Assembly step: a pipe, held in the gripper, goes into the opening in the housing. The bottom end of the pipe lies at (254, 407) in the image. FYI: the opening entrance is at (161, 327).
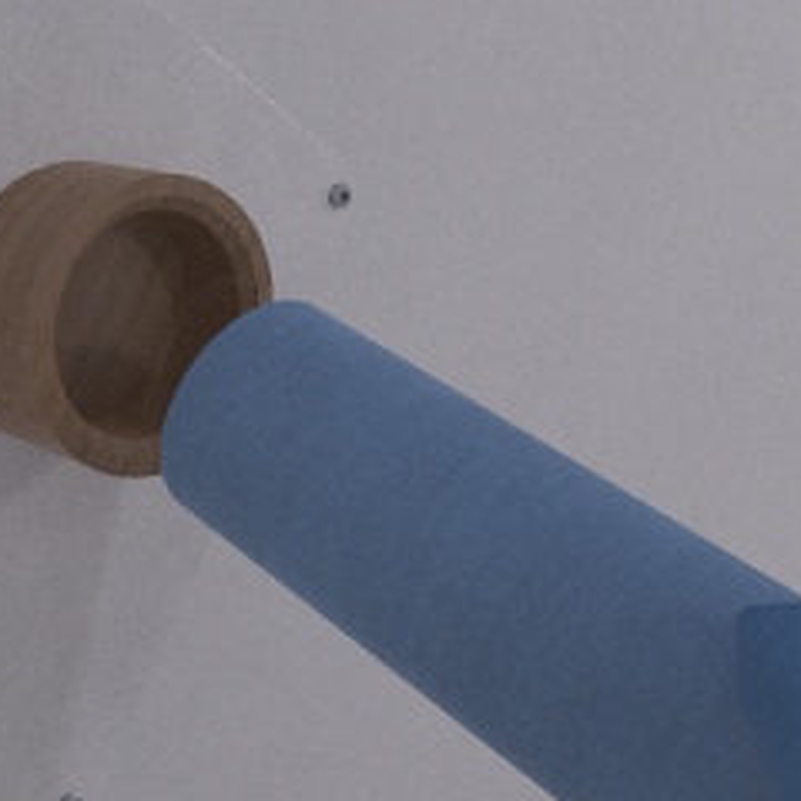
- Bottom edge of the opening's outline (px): (126, 440)
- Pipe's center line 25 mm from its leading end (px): (414, 517)
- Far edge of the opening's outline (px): (242, 352)
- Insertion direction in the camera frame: [-0.72, -0.13, 0.68]
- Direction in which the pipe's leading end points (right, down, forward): [-0.70, -0.38, 0.60]
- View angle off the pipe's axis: 53.3°
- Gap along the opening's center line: 14 mm
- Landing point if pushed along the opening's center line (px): (176, 383)
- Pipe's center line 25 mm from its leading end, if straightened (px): (419, 459)

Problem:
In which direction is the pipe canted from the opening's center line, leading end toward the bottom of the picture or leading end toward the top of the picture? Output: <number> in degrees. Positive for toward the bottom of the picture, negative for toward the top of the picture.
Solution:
-13.7

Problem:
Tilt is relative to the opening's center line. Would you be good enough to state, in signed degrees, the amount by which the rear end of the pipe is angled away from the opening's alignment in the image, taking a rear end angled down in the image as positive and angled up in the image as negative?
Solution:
+13.7°

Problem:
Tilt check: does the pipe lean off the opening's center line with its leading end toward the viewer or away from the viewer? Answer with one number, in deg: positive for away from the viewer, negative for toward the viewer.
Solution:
-6.8

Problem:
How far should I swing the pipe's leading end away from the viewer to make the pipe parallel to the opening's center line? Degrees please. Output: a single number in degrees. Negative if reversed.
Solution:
6.8

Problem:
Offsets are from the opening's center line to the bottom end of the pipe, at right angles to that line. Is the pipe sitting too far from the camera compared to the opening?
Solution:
Yes

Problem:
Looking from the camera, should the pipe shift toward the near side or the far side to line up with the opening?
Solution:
Near side
